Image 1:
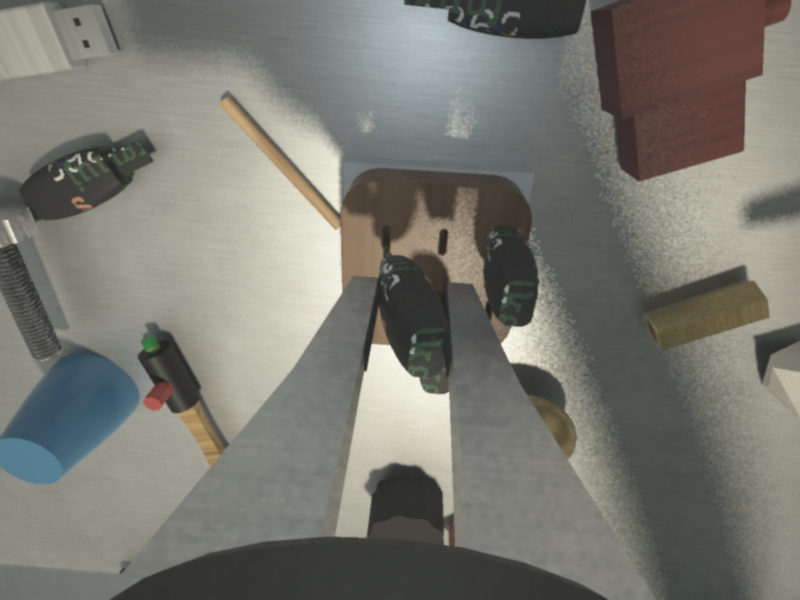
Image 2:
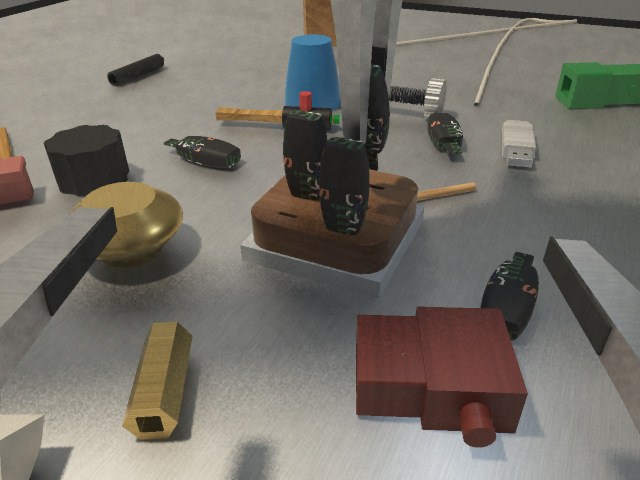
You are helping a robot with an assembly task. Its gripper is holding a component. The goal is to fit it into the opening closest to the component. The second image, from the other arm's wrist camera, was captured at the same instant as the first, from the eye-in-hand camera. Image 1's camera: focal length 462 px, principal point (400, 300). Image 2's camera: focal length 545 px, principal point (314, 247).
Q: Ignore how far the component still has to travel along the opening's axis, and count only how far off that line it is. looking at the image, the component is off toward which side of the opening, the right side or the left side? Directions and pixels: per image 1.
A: the right side
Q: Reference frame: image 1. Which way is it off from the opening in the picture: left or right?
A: Right
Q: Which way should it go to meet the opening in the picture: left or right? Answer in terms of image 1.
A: Left
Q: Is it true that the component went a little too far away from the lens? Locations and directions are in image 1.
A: Yes
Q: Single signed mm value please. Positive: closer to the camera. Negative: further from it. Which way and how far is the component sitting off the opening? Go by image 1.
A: -2
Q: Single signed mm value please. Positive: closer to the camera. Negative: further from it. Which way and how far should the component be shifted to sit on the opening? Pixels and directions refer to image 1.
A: 2
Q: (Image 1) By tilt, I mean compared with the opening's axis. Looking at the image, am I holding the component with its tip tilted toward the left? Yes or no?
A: Yes
